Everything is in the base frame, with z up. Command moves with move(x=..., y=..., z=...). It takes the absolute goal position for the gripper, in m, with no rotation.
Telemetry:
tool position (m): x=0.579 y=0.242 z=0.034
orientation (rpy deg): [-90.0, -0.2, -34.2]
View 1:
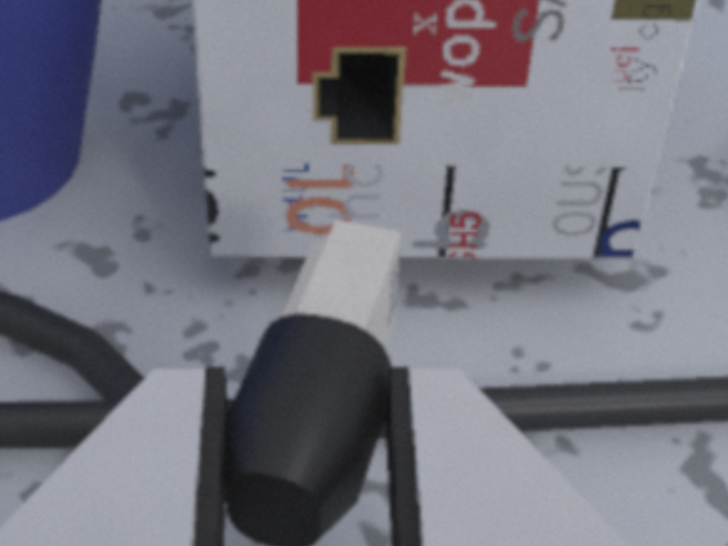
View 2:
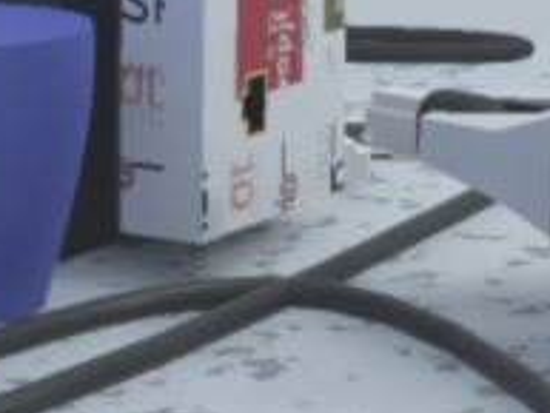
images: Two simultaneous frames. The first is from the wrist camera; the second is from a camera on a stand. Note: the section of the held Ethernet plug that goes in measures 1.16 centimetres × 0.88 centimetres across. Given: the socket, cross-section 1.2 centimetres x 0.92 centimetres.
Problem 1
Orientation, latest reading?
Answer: [-90.0, -0.2, -34.2]
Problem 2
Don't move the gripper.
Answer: move(x=0.579, y=0.242, z=0.034)
